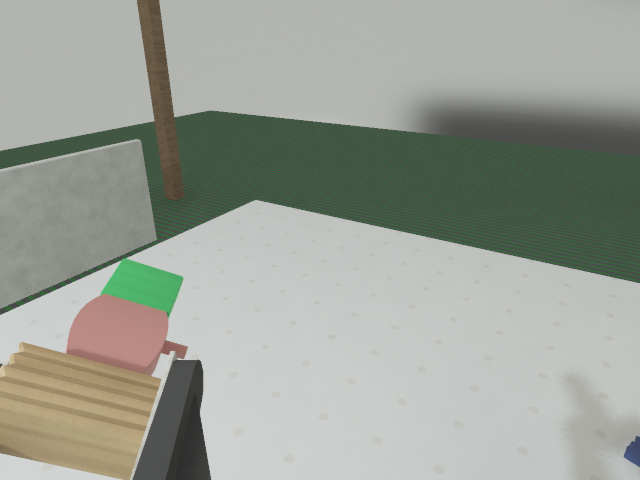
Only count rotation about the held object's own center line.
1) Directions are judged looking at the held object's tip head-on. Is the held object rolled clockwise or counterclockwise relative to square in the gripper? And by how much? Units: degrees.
23° counterclockwise

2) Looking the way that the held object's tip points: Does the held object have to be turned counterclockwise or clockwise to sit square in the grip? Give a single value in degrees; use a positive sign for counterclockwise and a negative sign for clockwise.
23

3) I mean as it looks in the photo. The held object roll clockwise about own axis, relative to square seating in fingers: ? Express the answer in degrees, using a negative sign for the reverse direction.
23

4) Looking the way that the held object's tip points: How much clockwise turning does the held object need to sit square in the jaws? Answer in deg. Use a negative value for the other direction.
-23
